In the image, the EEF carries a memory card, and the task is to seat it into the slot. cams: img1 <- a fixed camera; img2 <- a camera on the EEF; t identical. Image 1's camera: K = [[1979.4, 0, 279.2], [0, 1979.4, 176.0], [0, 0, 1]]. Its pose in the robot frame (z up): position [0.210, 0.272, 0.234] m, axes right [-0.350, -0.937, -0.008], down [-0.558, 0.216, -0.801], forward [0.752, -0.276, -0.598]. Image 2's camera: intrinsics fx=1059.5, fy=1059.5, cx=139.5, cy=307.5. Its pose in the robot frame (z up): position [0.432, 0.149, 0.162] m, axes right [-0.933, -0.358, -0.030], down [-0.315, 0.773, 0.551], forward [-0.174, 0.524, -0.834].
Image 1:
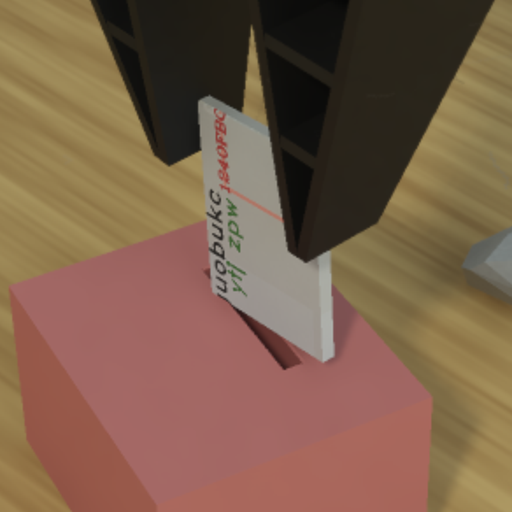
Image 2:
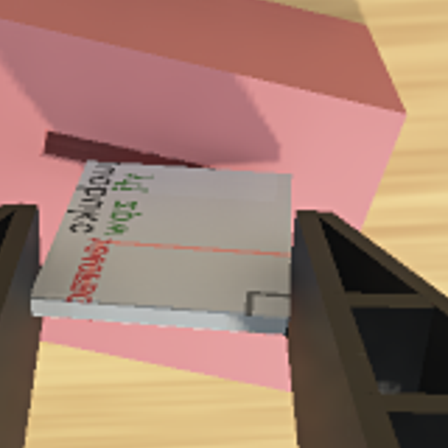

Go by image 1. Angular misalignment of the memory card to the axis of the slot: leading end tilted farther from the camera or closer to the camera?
closer
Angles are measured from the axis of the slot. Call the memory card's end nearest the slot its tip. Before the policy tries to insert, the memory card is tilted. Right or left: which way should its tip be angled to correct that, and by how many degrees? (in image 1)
Left, 2.0 degrees
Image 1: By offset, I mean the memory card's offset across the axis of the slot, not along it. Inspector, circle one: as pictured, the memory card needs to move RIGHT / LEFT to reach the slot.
Left
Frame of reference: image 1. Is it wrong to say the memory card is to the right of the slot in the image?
No
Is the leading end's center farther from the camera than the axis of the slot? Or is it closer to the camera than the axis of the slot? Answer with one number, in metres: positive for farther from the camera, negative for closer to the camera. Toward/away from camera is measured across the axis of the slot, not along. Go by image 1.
-0.0039
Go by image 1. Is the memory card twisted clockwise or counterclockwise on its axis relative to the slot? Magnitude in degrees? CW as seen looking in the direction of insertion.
12.6 deg counterclockwise
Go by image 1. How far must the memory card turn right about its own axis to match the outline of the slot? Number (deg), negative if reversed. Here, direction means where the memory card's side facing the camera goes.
-12.6
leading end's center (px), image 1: (271, 324)
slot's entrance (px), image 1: (251, 313)
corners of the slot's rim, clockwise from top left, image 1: (203, 268), (221, 262), (302, 361), (283, 368)
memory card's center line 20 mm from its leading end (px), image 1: (264, 204)
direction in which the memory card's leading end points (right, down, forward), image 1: [0.04, 0.86, 0.51]
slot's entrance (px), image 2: (147, 166)
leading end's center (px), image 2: (188, 174)
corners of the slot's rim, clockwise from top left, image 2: (46, 131), (252, 177), (245, 199), (42, 154)
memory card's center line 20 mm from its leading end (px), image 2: (170, 255)
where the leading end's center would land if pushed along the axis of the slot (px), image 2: (188, 169)
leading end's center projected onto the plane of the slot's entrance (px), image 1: (271, 331)
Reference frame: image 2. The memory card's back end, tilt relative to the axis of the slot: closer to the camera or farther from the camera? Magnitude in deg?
2.2 deg closer
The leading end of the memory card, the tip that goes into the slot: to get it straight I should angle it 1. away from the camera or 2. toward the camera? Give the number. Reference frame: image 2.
2
